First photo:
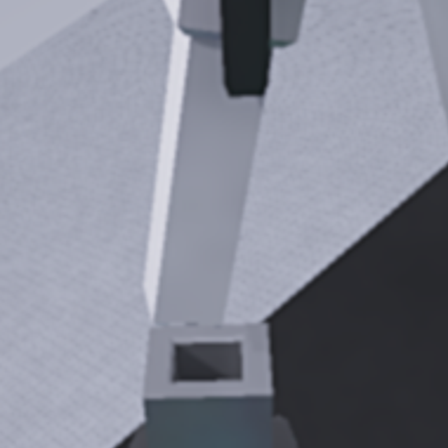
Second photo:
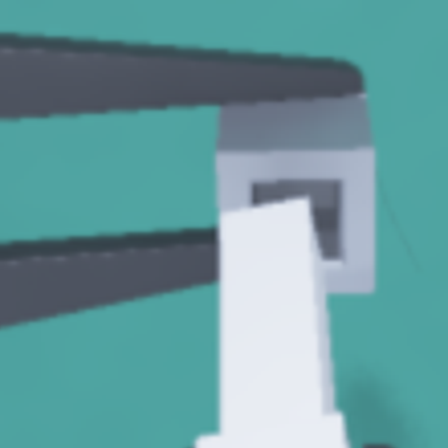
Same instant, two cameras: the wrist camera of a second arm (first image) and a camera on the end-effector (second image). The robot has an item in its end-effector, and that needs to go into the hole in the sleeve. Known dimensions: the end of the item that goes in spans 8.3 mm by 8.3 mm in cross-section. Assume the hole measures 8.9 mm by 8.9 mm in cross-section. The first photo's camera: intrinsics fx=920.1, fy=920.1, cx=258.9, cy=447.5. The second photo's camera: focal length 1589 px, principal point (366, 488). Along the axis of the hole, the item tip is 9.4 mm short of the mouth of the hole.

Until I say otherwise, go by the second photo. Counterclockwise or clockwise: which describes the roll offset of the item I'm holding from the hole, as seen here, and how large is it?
Counterclockwise, 10°.

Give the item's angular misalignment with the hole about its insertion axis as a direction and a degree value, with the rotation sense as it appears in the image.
anticlockwise 10 deg

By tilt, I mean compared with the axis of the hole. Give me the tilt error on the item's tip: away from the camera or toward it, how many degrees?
Toward the camera, 11°

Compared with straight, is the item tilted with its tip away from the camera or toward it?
It's tilted with its tip toward the camera.

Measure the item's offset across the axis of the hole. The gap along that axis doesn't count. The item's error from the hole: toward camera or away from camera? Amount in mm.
Toward camera, 3 mm.

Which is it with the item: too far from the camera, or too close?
Too close to the camera, 3 mm.

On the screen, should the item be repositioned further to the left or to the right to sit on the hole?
It should be repositioned further to the right.

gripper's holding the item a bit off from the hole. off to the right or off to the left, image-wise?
to the left

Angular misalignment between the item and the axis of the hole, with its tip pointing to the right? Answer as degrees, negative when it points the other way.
-1
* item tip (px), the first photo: (182, 306)
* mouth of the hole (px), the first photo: (207, 358)
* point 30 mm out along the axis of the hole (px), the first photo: (194, 128)
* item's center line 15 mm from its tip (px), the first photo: (200, 189)
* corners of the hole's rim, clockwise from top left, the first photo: (174, 340), (241, 338), (243, 378), (171, 380)
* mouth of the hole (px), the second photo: (297, 224)
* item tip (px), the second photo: (273, 240)
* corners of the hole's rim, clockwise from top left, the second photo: (252, 184), (339, 182), (341, 262), (255, 265)
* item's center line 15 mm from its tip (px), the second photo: (277, 338)
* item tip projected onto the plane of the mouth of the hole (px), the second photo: (272, 201)
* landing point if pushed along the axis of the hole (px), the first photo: (187, 370)

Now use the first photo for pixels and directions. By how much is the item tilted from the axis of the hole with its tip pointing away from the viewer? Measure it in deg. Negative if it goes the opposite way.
0
